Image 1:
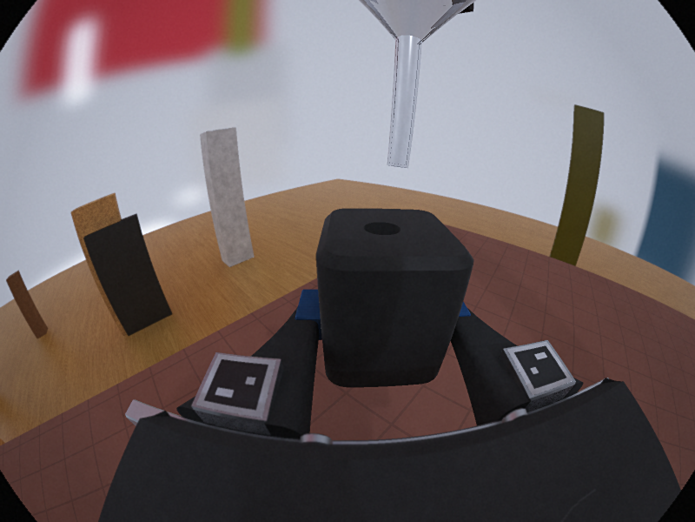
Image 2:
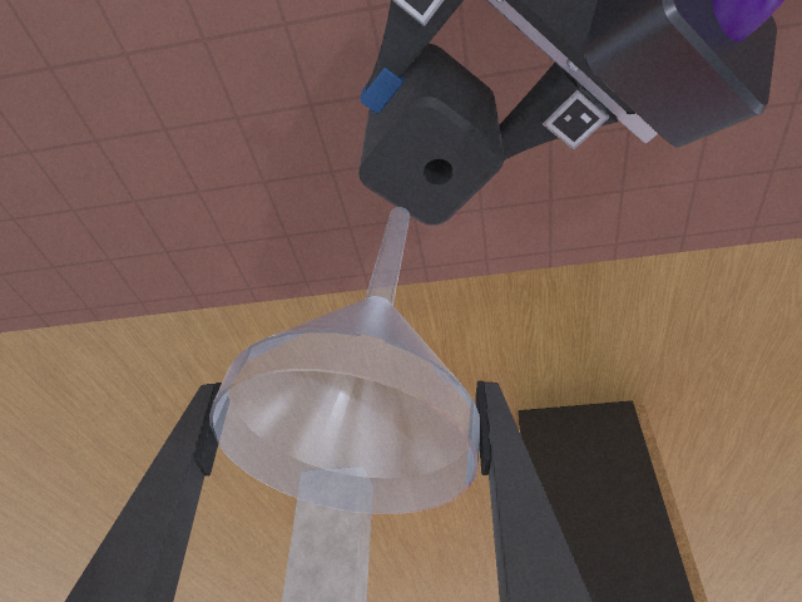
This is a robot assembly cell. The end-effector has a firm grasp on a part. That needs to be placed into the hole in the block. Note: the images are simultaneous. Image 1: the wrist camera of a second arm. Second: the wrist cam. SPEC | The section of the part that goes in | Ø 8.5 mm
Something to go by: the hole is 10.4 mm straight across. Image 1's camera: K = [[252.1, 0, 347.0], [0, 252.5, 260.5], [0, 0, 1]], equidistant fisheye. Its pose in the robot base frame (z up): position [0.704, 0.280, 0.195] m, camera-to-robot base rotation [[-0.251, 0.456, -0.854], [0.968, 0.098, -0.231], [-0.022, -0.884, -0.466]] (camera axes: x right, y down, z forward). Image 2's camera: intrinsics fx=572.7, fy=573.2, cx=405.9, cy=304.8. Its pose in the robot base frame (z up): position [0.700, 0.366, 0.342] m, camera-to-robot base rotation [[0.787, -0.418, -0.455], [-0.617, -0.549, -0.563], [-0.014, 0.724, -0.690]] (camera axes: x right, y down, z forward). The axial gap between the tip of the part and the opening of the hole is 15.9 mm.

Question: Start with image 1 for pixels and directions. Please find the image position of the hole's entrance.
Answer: (382, 228)
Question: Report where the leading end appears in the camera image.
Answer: (397, 166)
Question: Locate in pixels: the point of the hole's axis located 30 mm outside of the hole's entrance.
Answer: (386, 118)
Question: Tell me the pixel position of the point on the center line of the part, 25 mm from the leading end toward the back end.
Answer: (405, 90)
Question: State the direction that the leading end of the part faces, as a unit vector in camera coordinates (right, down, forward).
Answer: [-0.08, 0.91, 0.40]
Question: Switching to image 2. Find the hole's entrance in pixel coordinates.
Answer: (438, 172)
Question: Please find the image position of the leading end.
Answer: (400, 215)
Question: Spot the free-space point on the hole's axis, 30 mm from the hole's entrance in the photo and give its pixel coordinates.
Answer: (439, 225)
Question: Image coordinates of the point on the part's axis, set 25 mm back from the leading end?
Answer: (388, 263)
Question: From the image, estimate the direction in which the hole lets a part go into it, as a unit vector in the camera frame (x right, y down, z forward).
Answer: [0.03, -0.71, 0.70]
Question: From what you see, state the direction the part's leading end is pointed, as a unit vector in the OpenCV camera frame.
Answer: [0.14, -0.71, 0.69]
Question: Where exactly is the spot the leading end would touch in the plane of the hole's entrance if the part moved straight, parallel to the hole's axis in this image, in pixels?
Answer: (401, 188)
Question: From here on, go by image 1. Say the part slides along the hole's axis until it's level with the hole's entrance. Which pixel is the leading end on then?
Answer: (394, 214)
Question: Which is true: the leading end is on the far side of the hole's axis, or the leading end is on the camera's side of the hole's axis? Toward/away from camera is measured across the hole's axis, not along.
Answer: far side
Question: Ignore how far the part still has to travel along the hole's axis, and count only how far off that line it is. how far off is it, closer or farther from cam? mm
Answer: farther, 14 mm
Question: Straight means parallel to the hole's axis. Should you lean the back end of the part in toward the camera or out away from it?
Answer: toward
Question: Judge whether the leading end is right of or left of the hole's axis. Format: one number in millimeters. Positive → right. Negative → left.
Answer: 4
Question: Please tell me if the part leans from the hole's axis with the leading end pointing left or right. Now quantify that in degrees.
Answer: 4° left
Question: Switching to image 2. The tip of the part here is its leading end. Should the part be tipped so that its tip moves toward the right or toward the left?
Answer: Its tip should move toward the left.
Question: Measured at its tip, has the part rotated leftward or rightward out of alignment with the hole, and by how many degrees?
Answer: Rightward, 6°
